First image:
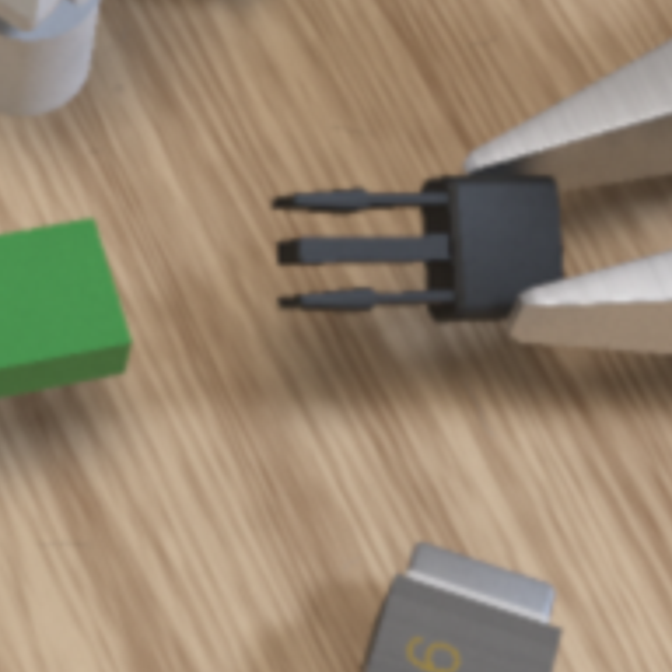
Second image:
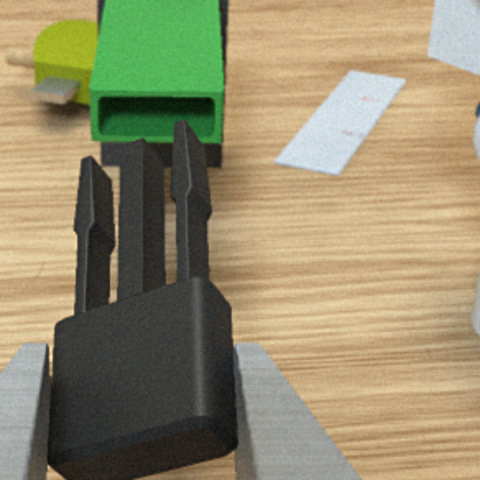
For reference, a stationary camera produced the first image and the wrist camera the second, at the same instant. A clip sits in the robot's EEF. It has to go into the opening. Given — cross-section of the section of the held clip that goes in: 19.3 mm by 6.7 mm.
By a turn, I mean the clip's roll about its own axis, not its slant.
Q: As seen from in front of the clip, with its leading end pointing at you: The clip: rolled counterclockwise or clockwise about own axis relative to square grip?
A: Clockwise

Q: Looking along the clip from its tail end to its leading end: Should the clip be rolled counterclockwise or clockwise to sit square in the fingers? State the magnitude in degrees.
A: 28.2 degrees clockwise

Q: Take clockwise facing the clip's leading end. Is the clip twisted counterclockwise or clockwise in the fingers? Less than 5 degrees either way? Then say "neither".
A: Clockwise
